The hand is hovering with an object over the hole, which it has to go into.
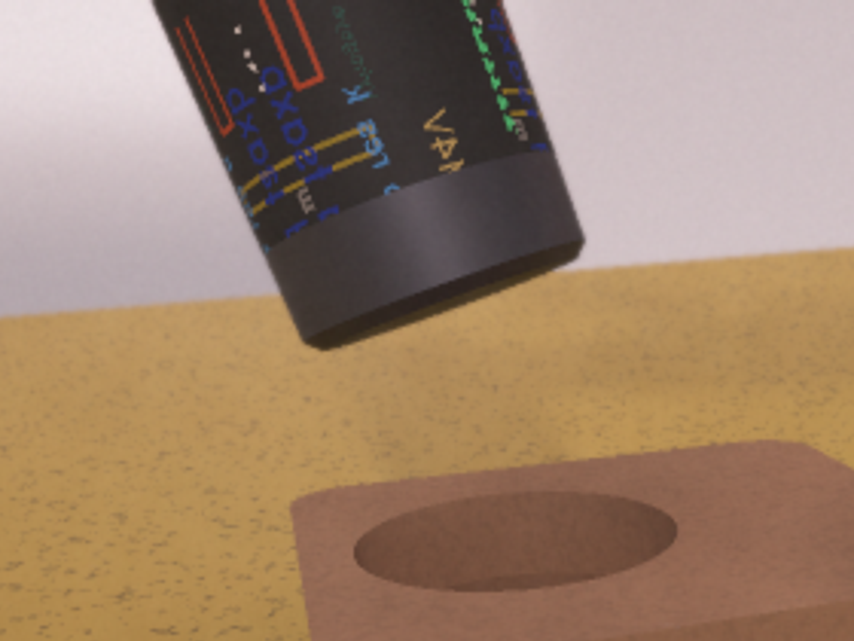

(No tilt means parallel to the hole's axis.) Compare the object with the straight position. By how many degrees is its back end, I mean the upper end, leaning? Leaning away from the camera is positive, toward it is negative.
+8.9°
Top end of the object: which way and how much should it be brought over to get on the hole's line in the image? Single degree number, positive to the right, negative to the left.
16.0°
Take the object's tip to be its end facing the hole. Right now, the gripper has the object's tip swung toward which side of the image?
Right
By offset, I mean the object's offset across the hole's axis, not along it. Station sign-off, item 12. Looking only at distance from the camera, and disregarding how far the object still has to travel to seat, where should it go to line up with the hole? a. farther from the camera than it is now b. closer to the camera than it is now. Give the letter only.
b
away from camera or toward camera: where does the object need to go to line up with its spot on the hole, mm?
toward camera, 16 mm
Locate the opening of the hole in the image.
(517, 535)
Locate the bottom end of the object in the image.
(451, 304)
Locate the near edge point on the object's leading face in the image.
(441, 301)
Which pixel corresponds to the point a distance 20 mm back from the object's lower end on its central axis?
(397, 168)
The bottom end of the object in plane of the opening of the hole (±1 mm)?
No
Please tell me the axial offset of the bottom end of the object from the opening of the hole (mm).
32
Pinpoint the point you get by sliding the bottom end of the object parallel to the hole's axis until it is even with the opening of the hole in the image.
(475, 510)
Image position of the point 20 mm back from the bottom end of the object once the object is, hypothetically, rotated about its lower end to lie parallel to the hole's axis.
(433, 160)
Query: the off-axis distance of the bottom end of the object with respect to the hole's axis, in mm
17
